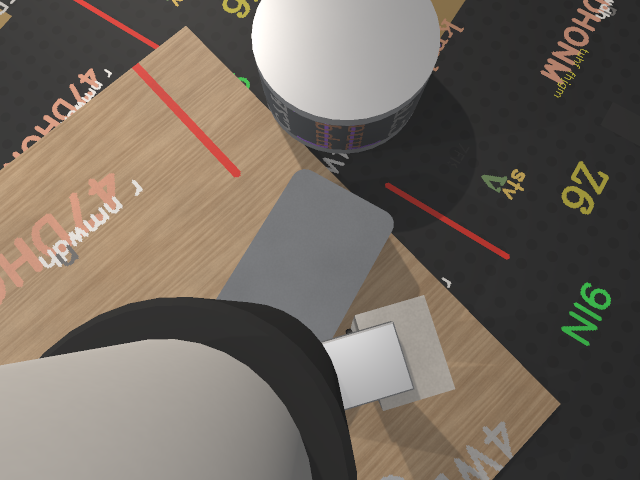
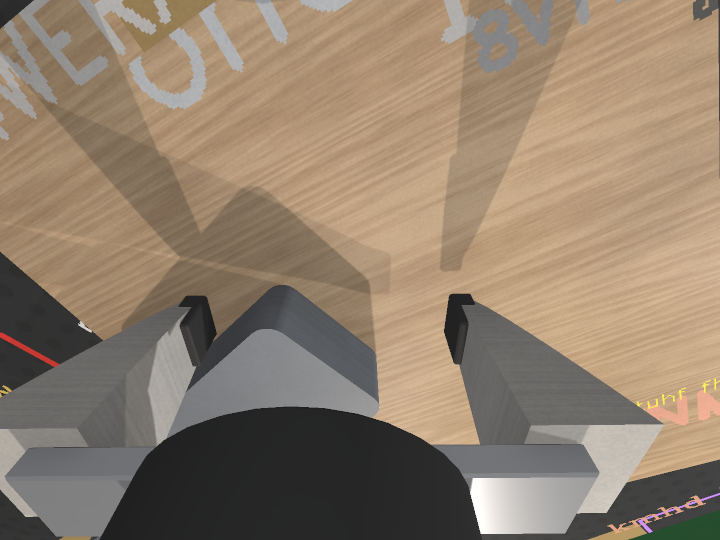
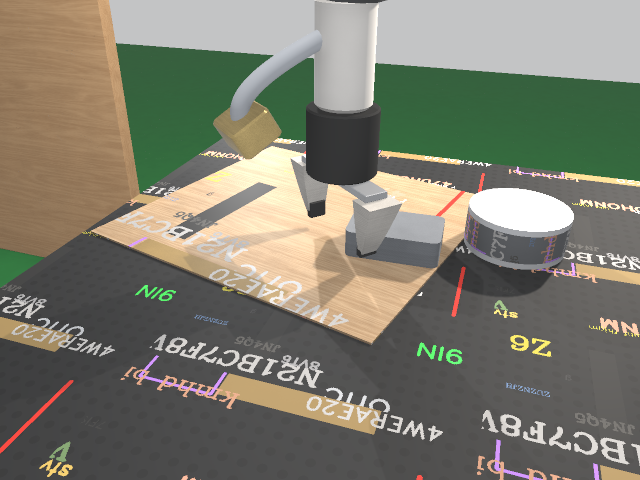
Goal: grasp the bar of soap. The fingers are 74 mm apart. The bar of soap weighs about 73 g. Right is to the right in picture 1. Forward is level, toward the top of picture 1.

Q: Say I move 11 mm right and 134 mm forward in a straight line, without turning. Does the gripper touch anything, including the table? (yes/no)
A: yes
